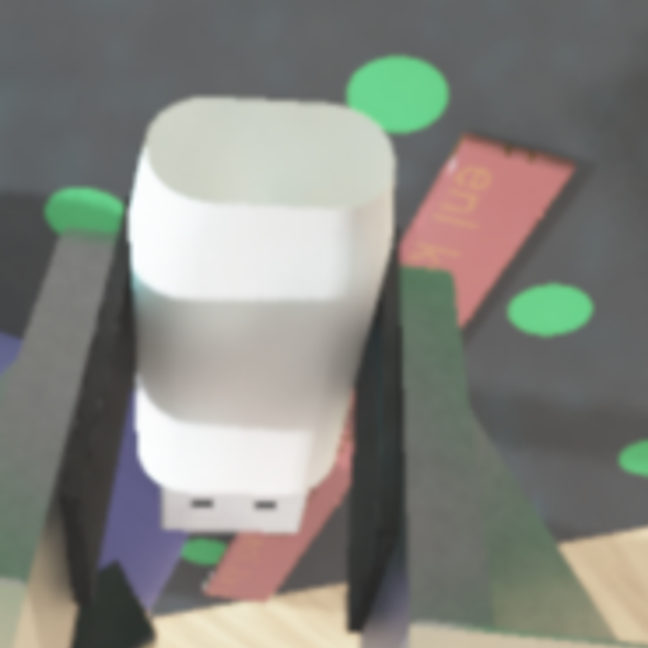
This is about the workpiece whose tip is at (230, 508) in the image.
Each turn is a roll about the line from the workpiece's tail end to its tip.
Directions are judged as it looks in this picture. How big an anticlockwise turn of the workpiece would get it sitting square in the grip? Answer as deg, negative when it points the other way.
-5.0

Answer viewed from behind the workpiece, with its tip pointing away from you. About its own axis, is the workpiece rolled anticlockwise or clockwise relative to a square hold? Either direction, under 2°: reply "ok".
Anticlockwise

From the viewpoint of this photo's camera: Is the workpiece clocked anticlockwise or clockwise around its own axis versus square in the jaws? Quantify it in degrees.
5.0° anticlockwise
